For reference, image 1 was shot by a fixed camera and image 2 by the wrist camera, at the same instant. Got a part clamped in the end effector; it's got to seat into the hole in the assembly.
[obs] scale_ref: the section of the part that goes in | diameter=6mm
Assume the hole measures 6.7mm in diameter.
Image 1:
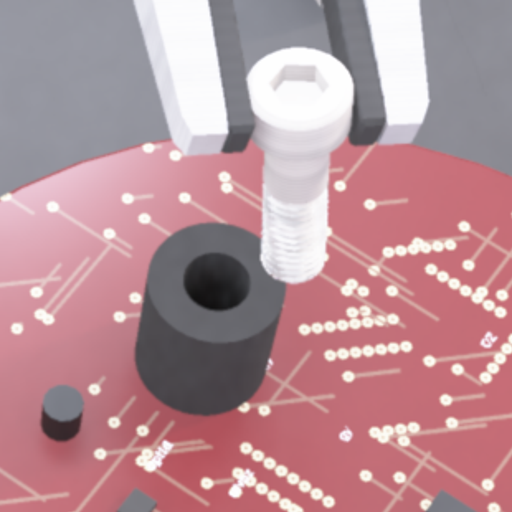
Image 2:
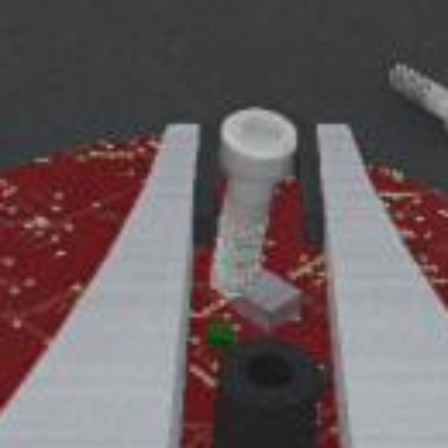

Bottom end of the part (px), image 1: (293, 259)
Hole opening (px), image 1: (216, 281)
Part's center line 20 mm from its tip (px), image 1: (297, 120)
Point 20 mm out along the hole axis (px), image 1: (240, 169)
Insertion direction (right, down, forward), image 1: [-0.05, 0.46, 0.89]
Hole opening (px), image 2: (269, 370)
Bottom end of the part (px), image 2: (232, 281)
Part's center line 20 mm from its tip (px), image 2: (255, 160)
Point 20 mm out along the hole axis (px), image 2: (279, 241)
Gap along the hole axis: 10.5 mm
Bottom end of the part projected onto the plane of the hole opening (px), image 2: (228, 346)
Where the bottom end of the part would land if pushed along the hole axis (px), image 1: (278, 315)
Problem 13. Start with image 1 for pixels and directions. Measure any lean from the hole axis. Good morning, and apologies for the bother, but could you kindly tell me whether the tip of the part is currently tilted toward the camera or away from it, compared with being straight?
Toward
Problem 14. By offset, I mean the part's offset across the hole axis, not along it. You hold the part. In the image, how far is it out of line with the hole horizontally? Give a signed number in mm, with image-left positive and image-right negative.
-6.6 mm
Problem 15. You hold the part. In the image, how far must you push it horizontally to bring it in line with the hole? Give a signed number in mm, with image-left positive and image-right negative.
+6.6 mm
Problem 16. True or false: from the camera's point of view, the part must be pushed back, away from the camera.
True
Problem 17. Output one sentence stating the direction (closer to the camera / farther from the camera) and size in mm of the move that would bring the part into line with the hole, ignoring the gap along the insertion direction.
Move it 2.2 mm farther from the camera.
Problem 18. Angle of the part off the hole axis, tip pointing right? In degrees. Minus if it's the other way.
7
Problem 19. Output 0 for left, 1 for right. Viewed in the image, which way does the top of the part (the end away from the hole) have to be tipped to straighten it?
1
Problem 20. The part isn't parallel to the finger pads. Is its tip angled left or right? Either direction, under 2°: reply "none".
Right
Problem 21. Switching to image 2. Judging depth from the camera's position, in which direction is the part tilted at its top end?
Toward the camera's position
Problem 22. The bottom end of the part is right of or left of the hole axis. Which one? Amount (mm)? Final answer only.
Left, 5.6 mm
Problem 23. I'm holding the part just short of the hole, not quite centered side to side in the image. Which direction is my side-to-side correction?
Rightward.
